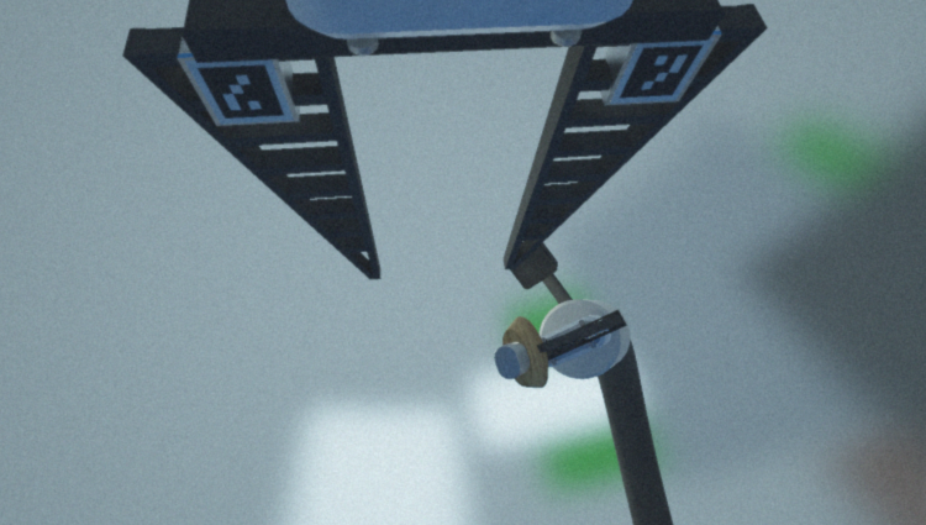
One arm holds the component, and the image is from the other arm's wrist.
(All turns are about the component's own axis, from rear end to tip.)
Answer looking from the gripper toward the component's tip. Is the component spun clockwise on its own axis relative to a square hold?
no
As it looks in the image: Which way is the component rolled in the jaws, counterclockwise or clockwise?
clockwise
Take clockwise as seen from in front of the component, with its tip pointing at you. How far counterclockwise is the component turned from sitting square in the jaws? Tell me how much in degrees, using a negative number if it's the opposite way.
-9
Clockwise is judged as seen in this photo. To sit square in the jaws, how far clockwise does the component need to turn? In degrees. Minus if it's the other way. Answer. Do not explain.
-9
